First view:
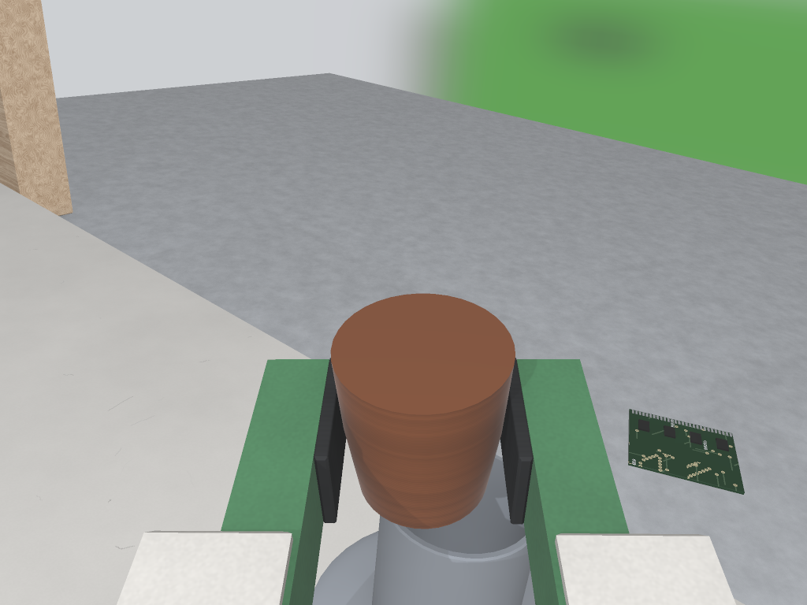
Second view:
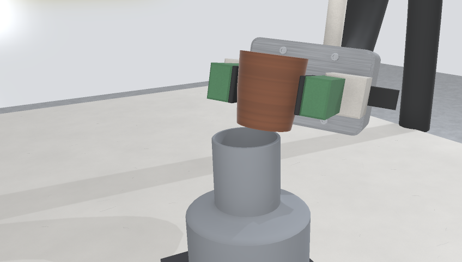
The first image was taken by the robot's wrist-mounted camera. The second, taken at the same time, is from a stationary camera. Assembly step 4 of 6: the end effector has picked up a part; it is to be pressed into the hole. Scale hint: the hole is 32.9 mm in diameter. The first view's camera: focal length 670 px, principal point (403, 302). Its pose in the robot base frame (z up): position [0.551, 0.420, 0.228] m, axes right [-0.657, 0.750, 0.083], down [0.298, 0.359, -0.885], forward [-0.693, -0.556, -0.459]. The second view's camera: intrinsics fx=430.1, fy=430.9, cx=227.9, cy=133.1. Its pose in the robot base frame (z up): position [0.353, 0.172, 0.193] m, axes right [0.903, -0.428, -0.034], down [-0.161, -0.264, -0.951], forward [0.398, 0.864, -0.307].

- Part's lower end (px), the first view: (423, 473)
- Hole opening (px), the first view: (462, 495)
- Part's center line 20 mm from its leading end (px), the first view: (422, 408)
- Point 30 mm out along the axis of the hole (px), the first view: (480, 384)
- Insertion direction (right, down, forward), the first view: [-0.08, 0.88, 0.46]
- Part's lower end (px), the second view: (263, 125)
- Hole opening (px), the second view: (245, 136)
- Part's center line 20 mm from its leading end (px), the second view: (269, 86)
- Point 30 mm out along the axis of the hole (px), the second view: (244, 80)
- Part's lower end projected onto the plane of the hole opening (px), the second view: (263, 138)
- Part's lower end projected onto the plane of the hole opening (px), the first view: (420, 496)
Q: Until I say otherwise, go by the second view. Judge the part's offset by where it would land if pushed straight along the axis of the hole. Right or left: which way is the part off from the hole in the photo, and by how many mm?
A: Right, 9.3 mm
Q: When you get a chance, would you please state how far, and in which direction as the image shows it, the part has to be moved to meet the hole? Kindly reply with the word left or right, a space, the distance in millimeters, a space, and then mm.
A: left 9.3 mm
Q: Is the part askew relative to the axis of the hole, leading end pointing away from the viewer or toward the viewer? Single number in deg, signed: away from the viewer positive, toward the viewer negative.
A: -7
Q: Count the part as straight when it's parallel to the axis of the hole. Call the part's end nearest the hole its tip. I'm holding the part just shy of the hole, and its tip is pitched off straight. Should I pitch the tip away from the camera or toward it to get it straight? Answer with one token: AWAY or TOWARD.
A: AWAY
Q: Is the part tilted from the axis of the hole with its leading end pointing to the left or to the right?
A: Left
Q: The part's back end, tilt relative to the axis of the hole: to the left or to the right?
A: Right
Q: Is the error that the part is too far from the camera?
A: No
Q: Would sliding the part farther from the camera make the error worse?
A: No
